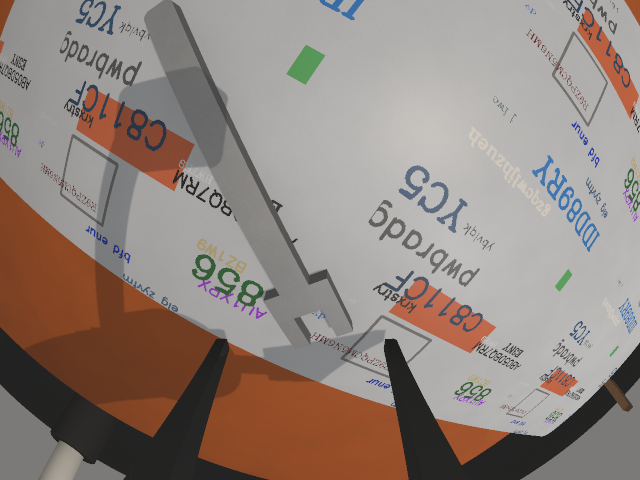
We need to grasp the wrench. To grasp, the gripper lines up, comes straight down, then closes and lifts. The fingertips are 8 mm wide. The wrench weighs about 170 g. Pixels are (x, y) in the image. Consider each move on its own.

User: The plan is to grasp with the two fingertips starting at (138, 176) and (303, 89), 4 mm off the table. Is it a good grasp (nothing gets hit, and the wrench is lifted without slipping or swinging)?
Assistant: Yes.

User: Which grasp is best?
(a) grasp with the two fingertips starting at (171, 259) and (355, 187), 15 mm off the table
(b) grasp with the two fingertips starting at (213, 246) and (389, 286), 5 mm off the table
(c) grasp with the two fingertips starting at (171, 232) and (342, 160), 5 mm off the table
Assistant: (c)

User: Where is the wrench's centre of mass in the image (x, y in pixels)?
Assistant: (247, 196)

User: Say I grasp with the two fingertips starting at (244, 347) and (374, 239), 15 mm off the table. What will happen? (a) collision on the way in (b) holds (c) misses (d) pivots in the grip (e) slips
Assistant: c

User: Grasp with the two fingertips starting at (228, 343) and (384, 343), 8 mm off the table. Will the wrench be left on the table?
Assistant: Yes.

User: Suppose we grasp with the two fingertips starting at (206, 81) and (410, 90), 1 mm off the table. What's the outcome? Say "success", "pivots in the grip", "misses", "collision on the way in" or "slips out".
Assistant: collision on the way in

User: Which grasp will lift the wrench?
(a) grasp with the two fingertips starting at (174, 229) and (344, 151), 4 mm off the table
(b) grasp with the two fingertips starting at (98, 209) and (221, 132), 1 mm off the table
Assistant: (a)
